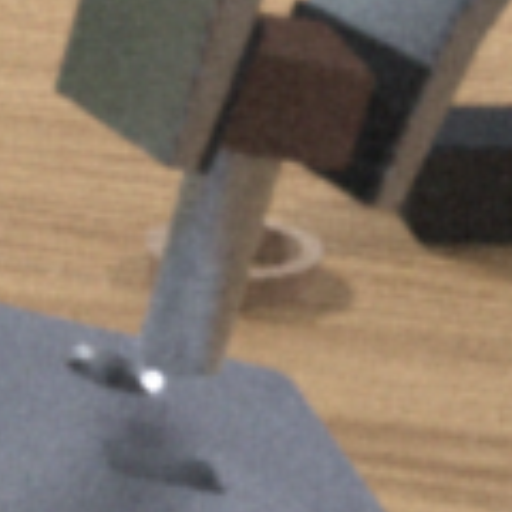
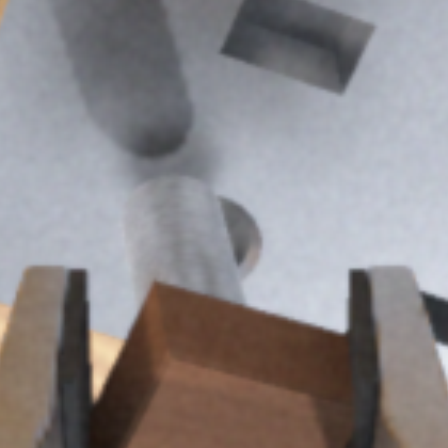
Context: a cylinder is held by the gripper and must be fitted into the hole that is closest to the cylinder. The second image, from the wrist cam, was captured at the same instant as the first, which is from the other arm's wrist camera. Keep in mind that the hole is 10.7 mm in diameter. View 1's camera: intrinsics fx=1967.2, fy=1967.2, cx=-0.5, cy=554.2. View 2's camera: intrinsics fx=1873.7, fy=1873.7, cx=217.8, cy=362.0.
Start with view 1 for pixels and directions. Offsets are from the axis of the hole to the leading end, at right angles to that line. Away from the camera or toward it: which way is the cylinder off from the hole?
toward
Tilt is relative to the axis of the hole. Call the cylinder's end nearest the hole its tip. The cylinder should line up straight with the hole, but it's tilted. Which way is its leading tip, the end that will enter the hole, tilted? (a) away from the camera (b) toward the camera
a
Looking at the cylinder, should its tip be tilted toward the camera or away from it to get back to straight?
toward
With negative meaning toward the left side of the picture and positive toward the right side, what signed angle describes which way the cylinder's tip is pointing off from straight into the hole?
+4.7°
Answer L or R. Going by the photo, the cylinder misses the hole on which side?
R
